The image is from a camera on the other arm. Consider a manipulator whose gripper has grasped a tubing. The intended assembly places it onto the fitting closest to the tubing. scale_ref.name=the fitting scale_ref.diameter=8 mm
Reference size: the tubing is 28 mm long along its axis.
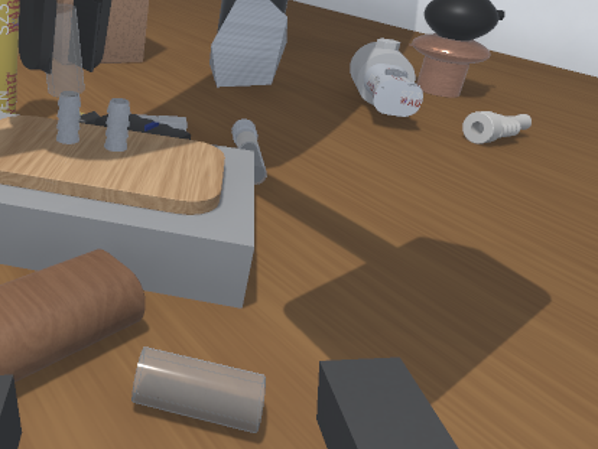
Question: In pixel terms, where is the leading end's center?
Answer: (66, 90)
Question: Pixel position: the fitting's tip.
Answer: (69, 93)
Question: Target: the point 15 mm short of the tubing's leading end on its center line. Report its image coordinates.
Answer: (61, 47)
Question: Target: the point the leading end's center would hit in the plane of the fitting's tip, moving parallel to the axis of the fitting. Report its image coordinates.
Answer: (66, 94)
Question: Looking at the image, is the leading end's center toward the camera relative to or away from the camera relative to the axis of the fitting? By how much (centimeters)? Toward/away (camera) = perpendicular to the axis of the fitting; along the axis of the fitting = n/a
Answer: toward, 0.12 cm
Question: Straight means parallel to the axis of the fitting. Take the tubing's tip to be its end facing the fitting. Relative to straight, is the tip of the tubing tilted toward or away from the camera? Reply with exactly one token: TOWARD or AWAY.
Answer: AWAY
